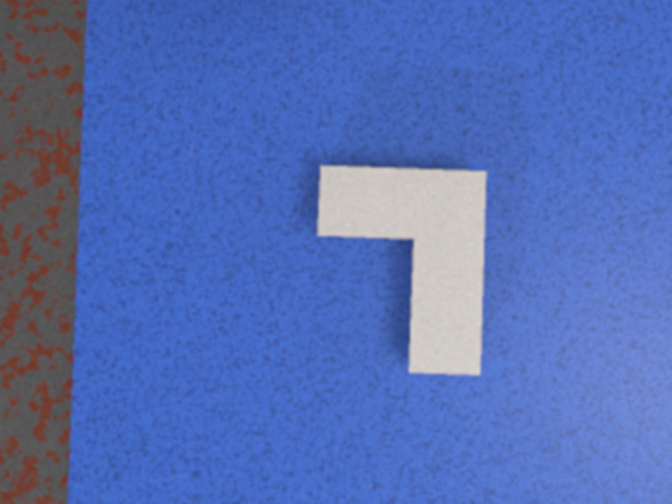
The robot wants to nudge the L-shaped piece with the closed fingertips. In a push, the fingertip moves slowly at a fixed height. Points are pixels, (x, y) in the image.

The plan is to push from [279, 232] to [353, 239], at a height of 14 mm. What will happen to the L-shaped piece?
It slides along with almost no turn.
